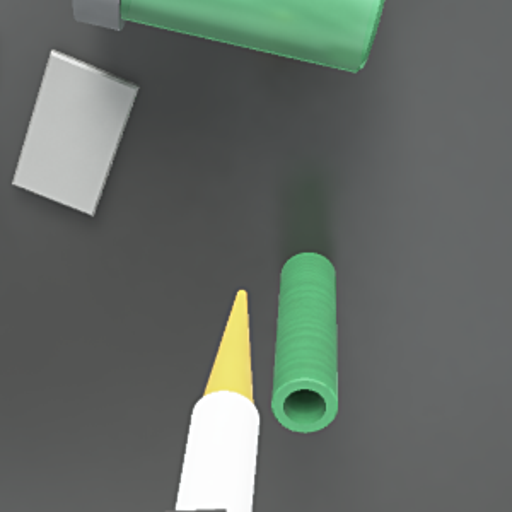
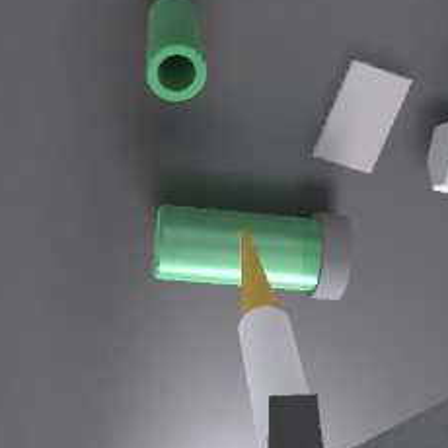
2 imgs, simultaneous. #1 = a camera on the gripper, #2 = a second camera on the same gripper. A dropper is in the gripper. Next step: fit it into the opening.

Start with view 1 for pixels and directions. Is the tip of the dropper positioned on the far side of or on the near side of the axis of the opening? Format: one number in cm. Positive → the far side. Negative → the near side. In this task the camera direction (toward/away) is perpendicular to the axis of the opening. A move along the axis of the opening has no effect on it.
-3.60

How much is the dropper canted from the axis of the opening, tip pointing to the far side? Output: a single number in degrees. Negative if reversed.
0
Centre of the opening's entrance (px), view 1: x=304, y=406
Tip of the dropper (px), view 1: x=242, y=294
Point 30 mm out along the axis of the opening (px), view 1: x=302, y=493
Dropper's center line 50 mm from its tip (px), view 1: x=220, y=456
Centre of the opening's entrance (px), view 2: x=176, y=73
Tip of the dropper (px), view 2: x=244, y=232
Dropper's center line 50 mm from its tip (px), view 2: x=270, y=355
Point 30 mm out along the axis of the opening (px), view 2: x=180, y=115
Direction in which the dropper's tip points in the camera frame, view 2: [-0.16, -0.57, 0.80]
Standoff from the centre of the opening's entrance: 1.65 cm
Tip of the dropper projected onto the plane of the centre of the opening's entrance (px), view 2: x=237, y=202
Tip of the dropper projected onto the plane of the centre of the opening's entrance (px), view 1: x=247, y=254

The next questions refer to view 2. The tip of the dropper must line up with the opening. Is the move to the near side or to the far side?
Near side
